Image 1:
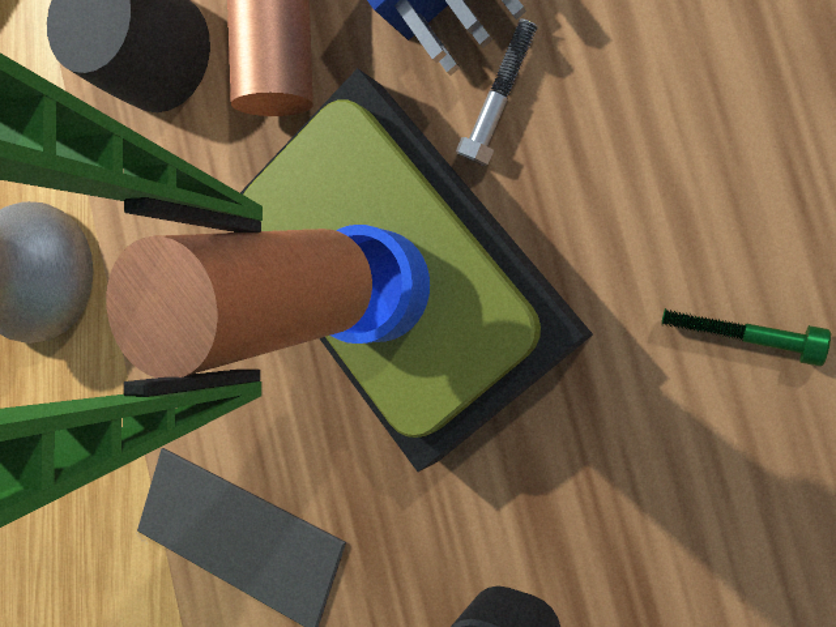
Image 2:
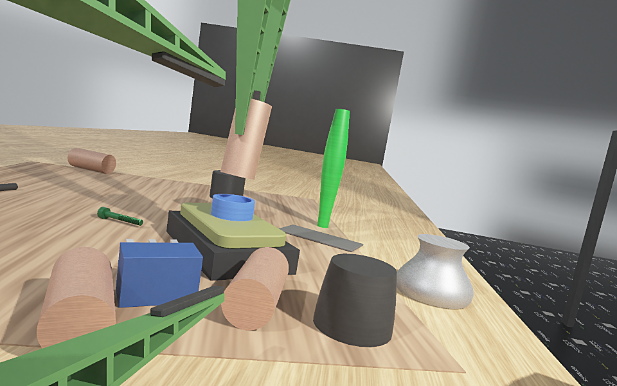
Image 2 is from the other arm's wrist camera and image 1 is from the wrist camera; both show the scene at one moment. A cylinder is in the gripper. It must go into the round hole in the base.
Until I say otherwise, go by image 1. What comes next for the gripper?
Tilt the cylinder's tail end 7.6° toward the top of the picture and 3.1° toward the viewer, pivoting on its tip. Then guide it straight in.
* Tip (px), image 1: (325,281)
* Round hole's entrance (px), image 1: (356,284)
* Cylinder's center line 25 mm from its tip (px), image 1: (262,292)
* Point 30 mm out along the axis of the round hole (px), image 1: (297,278)
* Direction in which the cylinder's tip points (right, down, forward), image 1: [0.42, -0.12, 0.90]
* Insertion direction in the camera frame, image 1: [0.36, 0.00, 0.93]
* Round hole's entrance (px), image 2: (234,198)
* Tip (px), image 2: (237,175)
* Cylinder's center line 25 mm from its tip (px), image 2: (245,142)
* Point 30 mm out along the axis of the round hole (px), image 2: (239,158)
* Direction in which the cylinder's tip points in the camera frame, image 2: [-0.24, 0.97, 0.03]
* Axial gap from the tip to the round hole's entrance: 17.0 mm
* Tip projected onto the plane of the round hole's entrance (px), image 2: (234,198)
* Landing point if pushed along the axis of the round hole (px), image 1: (357,284)
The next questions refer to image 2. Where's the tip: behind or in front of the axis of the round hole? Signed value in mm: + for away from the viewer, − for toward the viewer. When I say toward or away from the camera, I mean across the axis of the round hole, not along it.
0.2
